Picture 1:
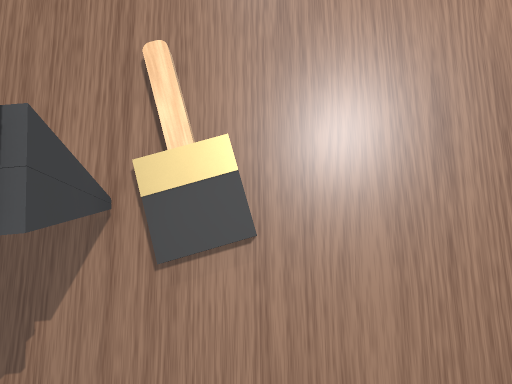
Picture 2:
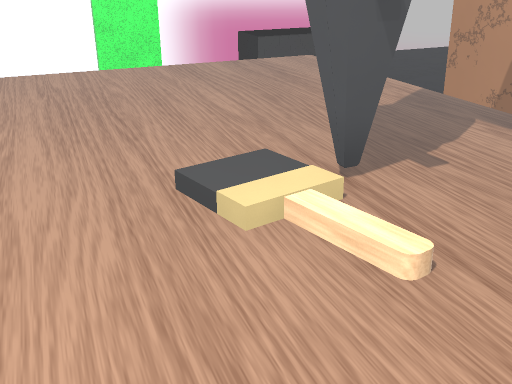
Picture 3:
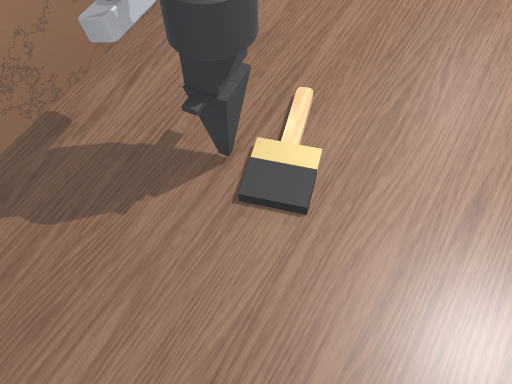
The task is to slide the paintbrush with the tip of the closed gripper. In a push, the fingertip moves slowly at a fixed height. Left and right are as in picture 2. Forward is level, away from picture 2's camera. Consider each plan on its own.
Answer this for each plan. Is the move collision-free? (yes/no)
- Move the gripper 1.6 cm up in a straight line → yes
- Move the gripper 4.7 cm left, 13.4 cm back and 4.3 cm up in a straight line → yes
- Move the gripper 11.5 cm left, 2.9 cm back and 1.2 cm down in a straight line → no
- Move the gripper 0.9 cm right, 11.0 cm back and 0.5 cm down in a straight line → no
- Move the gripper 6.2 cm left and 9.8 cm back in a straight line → no
